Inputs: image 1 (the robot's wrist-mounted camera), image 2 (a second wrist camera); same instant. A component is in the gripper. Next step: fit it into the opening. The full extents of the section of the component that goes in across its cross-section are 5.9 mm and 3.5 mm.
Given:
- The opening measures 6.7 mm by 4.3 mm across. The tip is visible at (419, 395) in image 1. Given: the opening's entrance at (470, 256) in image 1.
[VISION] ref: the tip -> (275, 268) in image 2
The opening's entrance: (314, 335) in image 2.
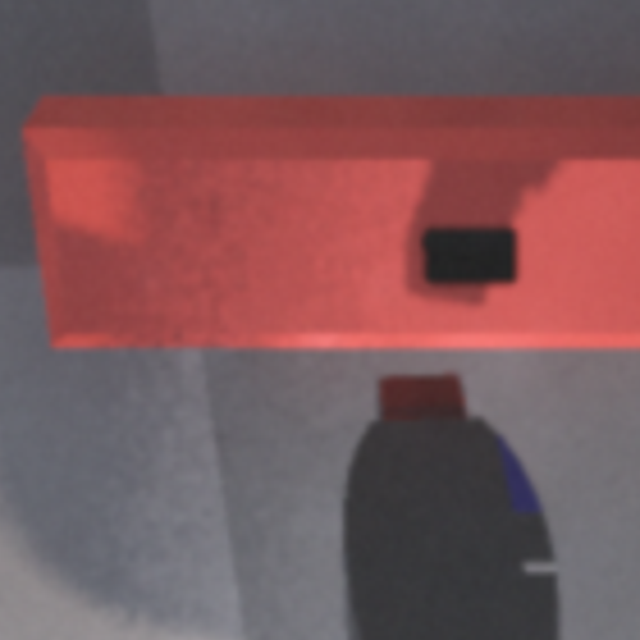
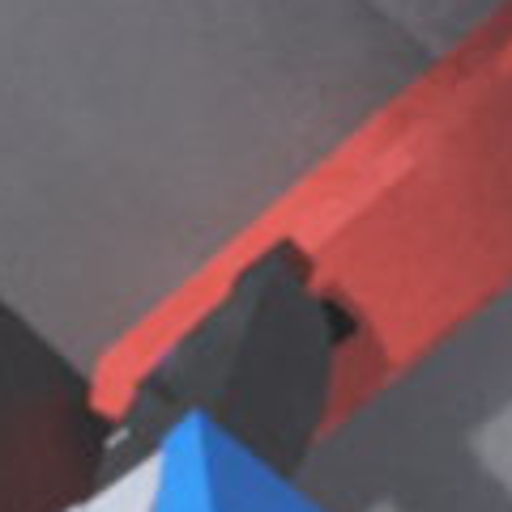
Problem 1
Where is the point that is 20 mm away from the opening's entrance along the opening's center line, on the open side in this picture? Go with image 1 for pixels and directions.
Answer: (464, 375)
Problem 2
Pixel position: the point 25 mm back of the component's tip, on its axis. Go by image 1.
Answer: (452, 624)
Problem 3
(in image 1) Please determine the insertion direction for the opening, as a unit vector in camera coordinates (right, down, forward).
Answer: [-0.02, -0.53, 0.85]
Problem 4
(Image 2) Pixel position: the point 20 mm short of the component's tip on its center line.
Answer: (224, 400)
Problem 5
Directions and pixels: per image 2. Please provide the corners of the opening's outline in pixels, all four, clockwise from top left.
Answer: (265, 344), (326, 293), (363, 326), (302, 376)
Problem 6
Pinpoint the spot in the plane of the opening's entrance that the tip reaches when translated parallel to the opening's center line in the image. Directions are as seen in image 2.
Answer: (274, 241)
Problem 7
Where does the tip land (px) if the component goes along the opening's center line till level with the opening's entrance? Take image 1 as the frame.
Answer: (421, 369)
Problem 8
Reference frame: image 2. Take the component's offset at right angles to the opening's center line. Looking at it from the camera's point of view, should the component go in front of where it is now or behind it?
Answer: behind
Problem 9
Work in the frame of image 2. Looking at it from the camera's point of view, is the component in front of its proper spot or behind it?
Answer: front
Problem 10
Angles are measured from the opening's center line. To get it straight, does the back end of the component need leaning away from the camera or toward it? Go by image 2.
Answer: Away from the camera
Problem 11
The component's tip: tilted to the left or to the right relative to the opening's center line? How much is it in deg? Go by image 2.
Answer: Right, 11°
